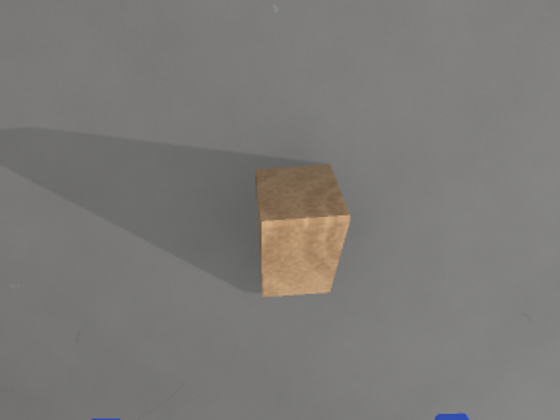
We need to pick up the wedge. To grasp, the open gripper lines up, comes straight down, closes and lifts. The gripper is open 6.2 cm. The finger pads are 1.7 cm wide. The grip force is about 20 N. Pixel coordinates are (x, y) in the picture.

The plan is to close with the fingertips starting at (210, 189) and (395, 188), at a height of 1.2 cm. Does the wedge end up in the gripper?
Yes.
